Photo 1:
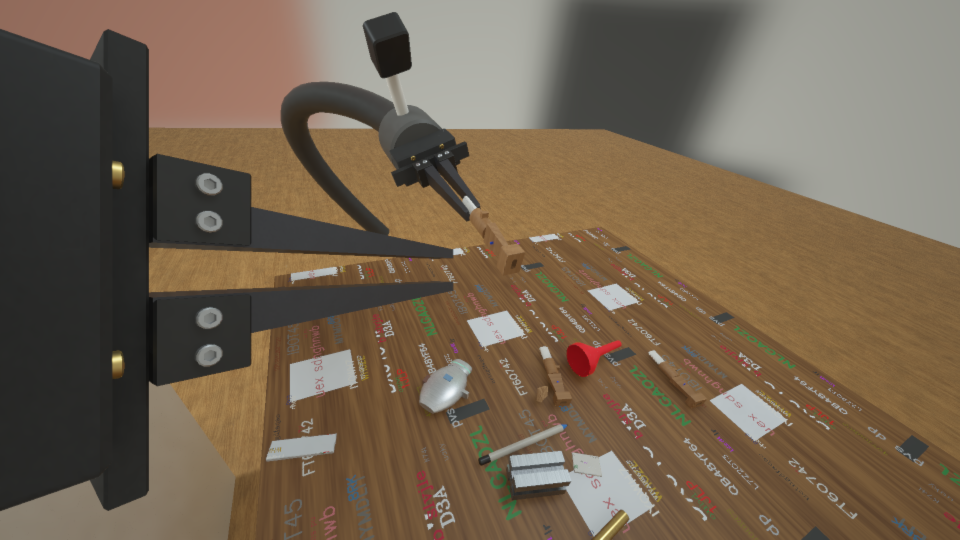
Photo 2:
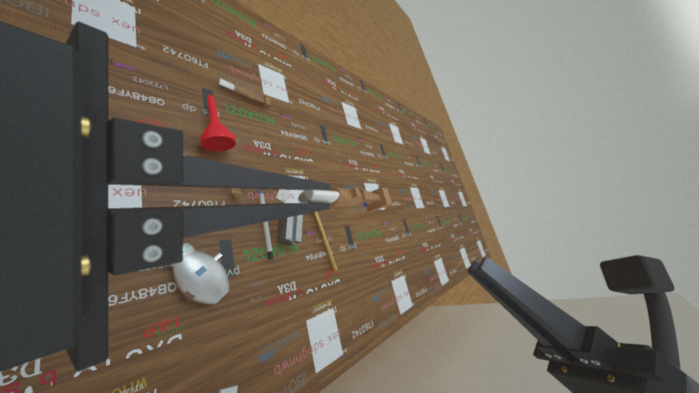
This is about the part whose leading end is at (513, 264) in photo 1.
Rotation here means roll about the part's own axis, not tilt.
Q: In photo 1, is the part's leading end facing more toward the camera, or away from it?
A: Toward
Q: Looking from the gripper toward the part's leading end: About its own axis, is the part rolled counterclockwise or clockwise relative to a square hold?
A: Counterclockwise
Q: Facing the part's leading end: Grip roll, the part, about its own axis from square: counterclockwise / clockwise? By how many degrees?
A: 20° clockwise
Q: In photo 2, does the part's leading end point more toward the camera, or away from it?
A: Away
